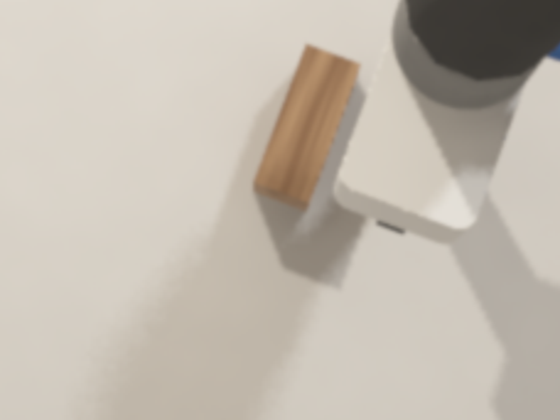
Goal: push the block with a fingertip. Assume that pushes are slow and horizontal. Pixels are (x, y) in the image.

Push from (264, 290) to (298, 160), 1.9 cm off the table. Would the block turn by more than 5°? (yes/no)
no
